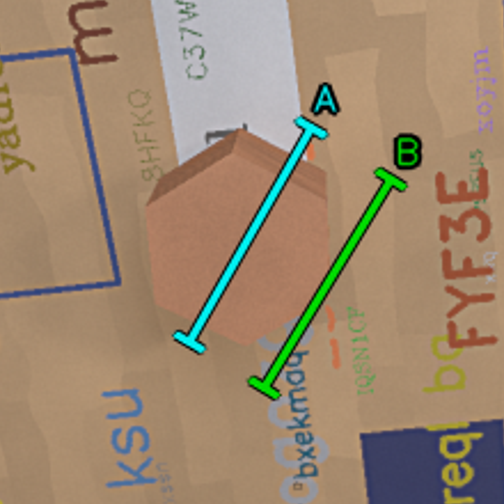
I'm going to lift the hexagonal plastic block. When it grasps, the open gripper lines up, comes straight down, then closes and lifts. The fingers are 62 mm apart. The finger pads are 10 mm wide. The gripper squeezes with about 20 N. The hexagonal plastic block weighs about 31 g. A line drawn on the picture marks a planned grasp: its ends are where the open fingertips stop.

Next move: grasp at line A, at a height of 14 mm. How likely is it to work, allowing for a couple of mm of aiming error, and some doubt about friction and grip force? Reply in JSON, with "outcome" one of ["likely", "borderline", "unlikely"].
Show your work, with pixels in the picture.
Open fingertips: (189, 342) and (311, 127)
Way in: clear.
The fingers overlap it by 10 mm from their tips.
Width at the pads: 40 mm
Once gripped, the pads press on it head-on.
Weight: about 31 g
Center of mass: (242, 235), 1 mm horizontally from the middle of where it's gripped
The pads can hold that.
Answer: {"outcome": "likely"}
